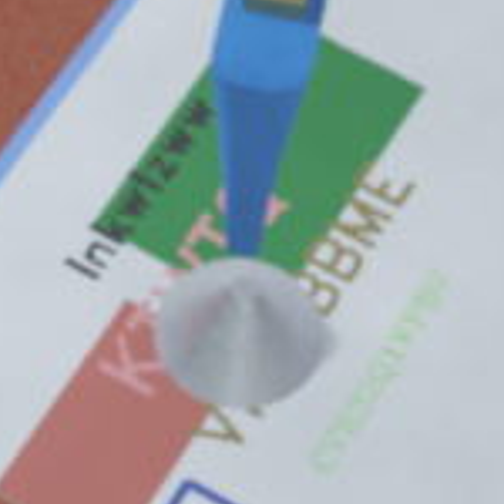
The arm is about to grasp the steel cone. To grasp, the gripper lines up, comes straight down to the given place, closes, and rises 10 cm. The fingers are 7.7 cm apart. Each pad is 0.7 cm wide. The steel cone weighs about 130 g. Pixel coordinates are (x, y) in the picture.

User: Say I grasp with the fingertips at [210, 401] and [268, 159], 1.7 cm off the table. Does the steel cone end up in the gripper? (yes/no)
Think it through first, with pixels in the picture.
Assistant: Way in: clear.
The fingers overlap it by 0.8 cm from their tips.
They meet a corner or a slope.
That's too steep for friction to hold.
Answer: no
